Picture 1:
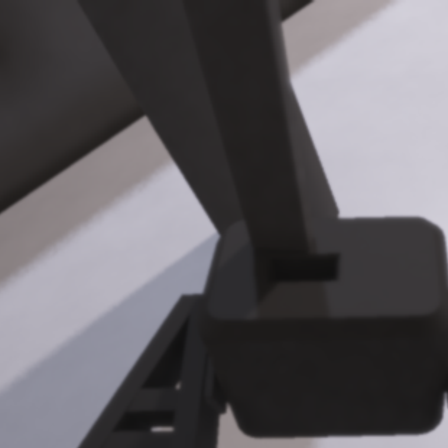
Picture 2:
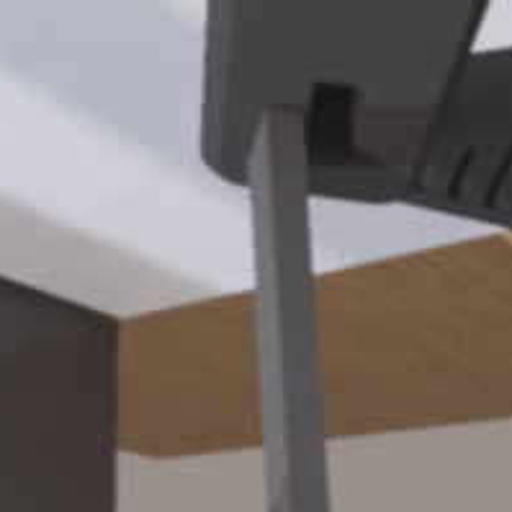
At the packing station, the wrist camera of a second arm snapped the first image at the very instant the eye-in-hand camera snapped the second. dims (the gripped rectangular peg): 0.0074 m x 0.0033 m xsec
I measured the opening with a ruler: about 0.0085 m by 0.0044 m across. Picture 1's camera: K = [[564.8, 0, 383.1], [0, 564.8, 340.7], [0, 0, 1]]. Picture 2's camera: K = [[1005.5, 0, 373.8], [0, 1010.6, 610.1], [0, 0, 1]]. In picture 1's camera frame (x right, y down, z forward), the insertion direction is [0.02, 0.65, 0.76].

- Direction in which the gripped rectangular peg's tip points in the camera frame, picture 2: [-0.08, -0.97, 0.23]
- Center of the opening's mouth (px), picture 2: (334, 122)
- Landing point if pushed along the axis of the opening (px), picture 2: (274, 136)
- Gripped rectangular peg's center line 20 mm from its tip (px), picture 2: (286, 338)
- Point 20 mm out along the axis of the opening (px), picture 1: (276, 113)
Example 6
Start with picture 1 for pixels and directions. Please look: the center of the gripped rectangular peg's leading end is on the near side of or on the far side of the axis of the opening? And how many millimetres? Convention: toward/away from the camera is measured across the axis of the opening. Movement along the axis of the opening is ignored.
5.5 mm to the far side
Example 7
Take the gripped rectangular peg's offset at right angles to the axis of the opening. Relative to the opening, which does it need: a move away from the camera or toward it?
toward
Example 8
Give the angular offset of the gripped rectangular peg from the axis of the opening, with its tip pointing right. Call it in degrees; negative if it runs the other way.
1
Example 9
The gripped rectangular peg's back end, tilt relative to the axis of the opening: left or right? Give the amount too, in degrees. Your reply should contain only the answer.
1° left
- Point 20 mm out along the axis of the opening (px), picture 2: (332, 323)
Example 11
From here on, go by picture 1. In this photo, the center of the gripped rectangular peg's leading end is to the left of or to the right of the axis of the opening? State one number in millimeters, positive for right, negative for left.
-1.8
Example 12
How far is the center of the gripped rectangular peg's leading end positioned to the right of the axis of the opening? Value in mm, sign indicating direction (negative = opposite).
-1.8
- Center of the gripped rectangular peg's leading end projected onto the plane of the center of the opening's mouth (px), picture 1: (283, 241)
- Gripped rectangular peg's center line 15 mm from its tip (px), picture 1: (261, 137)
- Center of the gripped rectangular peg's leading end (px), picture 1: (283, 239)
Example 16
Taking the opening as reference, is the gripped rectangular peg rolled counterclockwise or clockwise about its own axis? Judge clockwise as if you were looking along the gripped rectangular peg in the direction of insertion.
Clockwise
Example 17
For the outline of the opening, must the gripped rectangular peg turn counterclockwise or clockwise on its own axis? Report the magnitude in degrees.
7° counterclockwise
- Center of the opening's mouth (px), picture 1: (302, 267)
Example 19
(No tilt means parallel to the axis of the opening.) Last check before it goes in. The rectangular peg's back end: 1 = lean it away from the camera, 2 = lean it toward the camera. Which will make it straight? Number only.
1
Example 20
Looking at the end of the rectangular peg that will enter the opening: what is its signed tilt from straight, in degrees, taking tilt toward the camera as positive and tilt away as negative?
-4°
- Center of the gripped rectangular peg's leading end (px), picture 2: (274, 139)
